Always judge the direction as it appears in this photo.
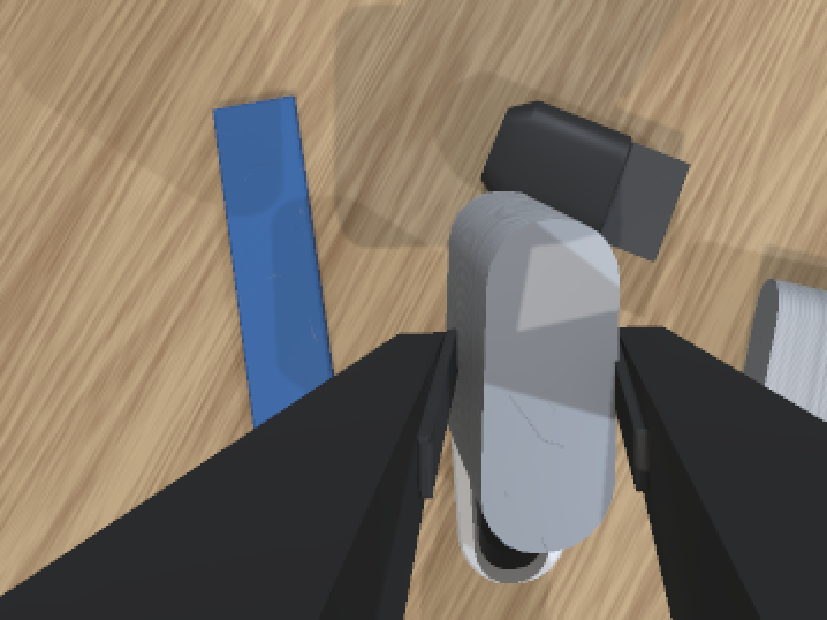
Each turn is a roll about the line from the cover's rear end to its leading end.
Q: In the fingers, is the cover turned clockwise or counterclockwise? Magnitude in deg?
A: clockwise, 3°
